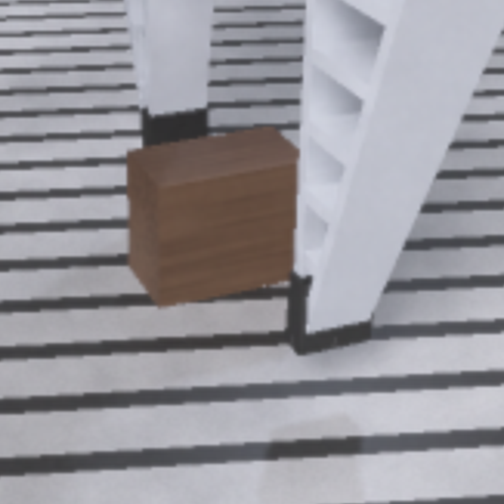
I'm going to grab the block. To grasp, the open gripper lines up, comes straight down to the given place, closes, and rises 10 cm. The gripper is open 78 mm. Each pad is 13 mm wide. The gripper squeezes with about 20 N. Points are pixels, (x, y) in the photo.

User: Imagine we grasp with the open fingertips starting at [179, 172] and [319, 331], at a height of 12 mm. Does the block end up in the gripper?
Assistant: Yes.
